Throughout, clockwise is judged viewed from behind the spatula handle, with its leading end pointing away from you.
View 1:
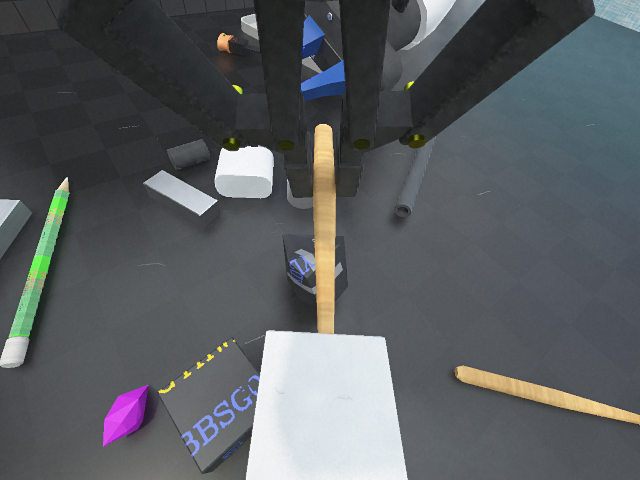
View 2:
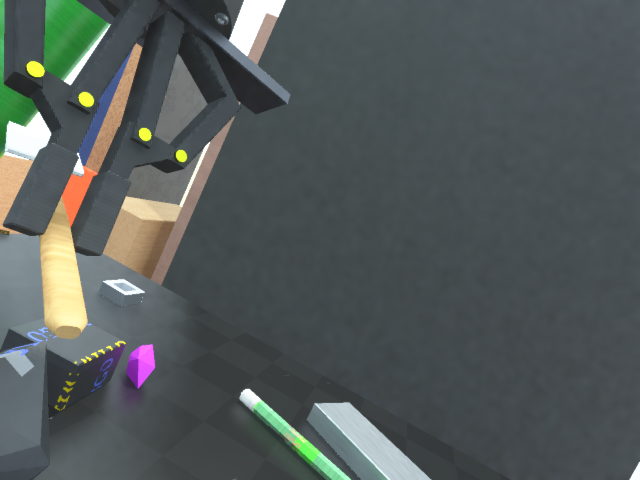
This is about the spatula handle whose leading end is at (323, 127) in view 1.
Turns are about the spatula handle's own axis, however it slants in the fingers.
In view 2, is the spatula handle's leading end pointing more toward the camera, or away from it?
toward

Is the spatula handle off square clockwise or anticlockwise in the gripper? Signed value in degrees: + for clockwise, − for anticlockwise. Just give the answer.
8

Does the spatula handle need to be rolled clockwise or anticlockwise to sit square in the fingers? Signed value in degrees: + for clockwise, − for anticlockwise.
-8
